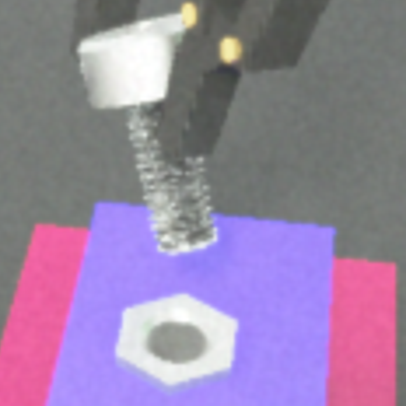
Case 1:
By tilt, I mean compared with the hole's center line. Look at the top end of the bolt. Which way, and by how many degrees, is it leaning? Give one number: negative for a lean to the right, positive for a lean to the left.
+16°

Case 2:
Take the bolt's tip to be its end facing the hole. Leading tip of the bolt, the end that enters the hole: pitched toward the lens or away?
Toward the lens

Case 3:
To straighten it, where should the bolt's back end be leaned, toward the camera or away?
It should be leaned toward the camera.

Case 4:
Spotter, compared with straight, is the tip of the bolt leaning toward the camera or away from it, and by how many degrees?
Toward the camera, 25°
